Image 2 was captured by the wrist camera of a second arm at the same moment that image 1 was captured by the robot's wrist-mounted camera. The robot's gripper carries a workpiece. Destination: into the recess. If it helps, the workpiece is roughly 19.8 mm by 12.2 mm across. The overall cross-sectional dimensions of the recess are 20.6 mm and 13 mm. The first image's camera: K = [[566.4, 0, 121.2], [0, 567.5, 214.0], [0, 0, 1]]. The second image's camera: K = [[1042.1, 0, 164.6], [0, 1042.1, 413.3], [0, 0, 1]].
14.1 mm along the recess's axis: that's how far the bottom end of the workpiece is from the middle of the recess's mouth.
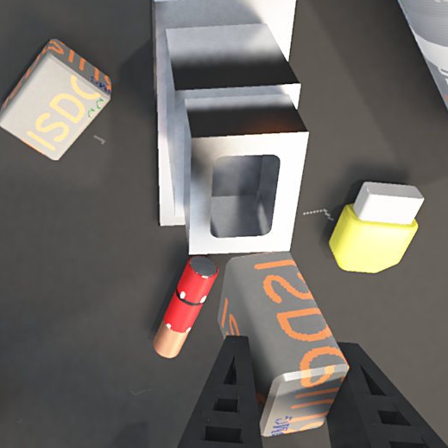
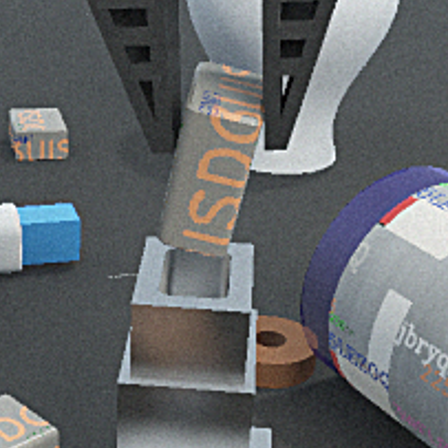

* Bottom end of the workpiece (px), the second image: (195, 224)
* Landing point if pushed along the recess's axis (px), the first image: (239, 237)
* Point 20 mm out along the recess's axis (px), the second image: (202, 171)
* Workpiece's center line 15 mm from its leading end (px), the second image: (215, 146)
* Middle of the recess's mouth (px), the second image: (196, 272)
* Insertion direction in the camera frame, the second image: [-0.04, 0.83, 0.55]
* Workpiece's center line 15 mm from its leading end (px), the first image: (279, 352)
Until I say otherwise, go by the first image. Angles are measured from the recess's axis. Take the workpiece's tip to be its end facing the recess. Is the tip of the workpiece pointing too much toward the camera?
Yes
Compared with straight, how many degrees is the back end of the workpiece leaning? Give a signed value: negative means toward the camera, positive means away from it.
+8°
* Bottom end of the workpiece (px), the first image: (250, 285)
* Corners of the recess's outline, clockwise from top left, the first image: (213, 156), (282, 153), (271, 236), (209, 238)
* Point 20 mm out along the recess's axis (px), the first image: (262, 267)
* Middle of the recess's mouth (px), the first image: (243, 198)
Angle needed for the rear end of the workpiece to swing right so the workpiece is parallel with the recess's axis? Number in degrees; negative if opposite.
-8
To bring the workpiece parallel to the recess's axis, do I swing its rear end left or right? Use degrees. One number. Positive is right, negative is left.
-8
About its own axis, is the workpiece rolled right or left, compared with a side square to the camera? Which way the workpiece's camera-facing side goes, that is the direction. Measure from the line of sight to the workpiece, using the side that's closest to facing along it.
Right
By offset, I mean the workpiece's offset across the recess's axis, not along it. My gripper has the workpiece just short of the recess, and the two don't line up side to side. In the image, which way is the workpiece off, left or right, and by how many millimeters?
Left, 2.8 mm
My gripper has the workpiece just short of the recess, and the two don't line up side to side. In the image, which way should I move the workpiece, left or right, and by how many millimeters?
Right, 2.8 mm
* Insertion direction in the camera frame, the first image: [0.01, -0.62, 0.78]
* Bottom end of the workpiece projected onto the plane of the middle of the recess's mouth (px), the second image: (191, 297)
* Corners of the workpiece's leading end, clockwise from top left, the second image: (172, 193), (229, 207), (221, 258), (159, 243)
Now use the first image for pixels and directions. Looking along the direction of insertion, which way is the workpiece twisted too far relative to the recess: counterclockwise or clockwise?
clockwise
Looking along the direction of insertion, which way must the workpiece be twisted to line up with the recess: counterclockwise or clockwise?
counterclockwise
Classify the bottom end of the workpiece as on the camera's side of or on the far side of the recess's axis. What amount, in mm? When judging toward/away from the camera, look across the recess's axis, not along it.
10.1 mm to the far side
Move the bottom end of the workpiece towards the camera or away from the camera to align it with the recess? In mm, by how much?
10.1 mm towards
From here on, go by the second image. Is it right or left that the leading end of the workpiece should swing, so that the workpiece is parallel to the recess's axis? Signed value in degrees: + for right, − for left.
9
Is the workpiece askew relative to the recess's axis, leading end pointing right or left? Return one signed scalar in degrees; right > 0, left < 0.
-9
